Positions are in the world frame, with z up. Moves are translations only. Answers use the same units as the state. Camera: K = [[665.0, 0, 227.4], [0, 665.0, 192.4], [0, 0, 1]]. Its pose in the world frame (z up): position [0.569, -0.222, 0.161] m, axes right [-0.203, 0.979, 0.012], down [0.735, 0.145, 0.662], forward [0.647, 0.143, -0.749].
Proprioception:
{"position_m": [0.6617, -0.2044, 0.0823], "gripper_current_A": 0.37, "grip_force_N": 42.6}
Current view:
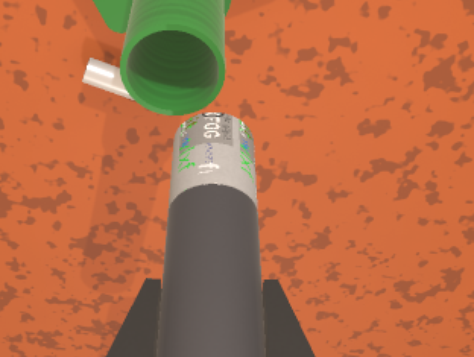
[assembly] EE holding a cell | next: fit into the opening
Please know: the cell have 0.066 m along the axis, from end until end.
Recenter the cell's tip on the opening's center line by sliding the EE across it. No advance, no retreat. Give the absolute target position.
[0.6461, -0.2163, 0.0823]
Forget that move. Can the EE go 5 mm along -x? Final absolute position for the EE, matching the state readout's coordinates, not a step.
[0.6567, -0.2044, 0.0823]
